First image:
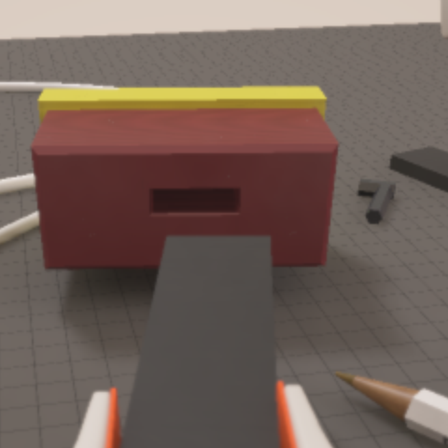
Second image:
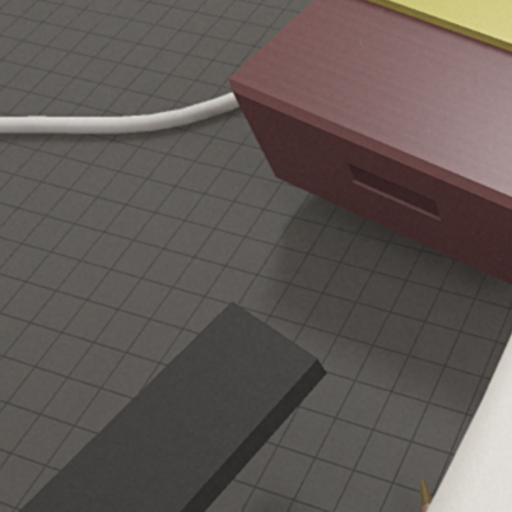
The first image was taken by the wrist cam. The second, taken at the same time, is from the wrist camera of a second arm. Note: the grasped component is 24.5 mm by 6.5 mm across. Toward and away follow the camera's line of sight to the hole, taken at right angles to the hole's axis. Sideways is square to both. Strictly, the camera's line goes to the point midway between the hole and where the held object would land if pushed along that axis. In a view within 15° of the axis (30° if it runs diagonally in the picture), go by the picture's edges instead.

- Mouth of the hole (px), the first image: [195, 201]
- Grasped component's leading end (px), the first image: [218, 248]
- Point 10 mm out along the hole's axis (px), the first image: [196, 214]
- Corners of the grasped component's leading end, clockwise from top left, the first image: [166, 236], [270, 236], [269, 261], [167, 260]
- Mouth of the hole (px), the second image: [392, 191]
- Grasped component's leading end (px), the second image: [279, 336]
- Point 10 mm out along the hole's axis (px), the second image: [366, 222]
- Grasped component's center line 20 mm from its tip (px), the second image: [202, 417]
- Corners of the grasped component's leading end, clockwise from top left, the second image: [232, 300], [317, 358], [327, 373], [243, 316]
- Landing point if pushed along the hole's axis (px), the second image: [402, 186]
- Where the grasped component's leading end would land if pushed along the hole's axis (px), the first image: [209, 186]
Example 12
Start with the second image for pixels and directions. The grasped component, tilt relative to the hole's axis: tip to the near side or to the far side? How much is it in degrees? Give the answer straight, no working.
3° to the near side
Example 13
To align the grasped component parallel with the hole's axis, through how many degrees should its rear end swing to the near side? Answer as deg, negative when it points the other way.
3
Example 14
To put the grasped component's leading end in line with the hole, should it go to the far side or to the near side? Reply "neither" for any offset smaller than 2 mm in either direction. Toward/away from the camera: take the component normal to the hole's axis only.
Far side
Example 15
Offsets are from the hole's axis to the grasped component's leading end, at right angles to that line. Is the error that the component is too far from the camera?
No
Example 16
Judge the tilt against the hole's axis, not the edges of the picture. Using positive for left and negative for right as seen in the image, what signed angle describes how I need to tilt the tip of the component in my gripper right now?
4°
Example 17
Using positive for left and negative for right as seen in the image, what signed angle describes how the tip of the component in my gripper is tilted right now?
-4°
